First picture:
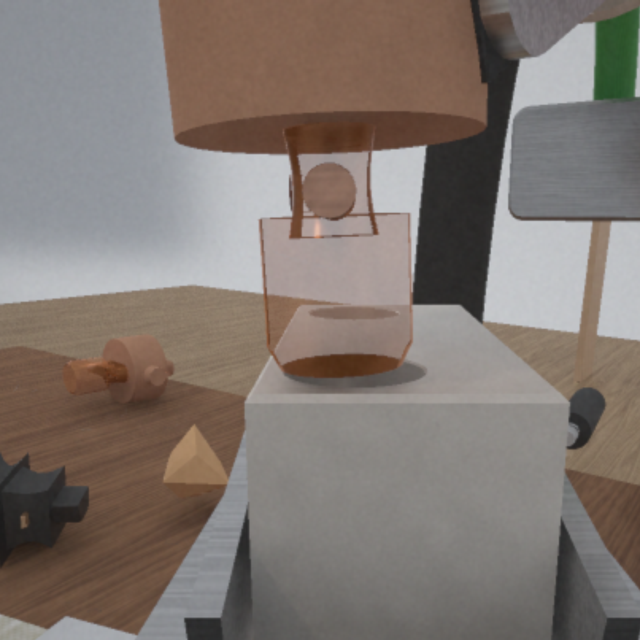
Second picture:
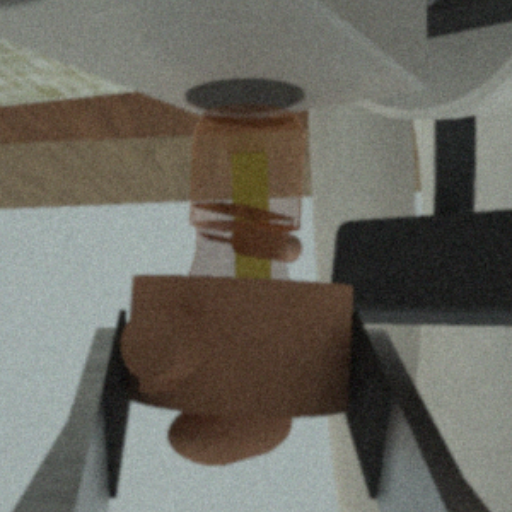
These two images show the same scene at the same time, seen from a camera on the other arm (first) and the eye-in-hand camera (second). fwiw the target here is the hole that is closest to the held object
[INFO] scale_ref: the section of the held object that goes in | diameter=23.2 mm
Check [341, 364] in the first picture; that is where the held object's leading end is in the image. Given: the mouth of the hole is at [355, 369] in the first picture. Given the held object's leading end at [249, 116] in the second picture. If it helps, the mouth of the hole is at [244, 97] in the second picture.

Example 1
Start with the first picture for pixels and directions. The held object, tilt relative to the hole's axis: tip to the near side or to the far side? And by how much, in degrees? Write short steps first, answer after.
If it were straight, the held object would be seen about 77° from end-on
It's seen about 79° from end-on
Its back end leans 79 - 77 = 2° to the far side, so its tip points to the near side
=> 2 deg to the near side
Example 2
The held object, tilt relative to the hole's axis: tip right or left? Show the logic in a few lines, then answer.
Tip at [341, 364]
50 mm back along its center line: [325, 25]
If it were straight, that would be at [339, 22]
The difference has a component of 14.3 px left
At about 6.97 px/mm, that's 14.3 / 6.97 = 2.1 mm
Its back end leans asin(2.1 / 50) = 2° that way, so its tip points right
=> Right
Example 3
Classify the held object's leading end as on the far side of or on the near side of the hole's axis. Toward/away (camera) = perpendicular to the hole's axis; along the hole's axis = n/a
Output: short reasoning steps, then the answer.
The first picture: tip at [341, 364], hole at [355, 369]
The second picture: tip at [249, 116], hole at [244, 97]
Let g be the gap along the axis, d the offset away from the first picture's camera, and s the offset to the right in the first picture
s ≈ -2.2 mm
In the first picture it looks 0.8 mm out along the axis: 0.97 g + 0.23 d = 0.8
In the second picture it looks 1.2 mm across the axis (right is positive): -0.52 d + 0.86 s = 1.2
Solving: g = 2.2 mm, d = -5.9 mm
=> Near side
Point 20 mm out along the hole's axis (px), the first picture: [355, 249]
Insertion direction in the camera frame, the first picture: [0.00, 0.97, 0.24]
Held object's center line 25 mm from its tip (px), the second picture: [243, 235]
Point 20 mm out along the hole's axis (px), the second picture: [243, 196]
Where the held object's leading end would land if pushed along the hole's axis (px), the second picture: [249, 105]
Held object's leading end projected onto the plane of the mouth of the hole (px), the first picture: [341, 378]
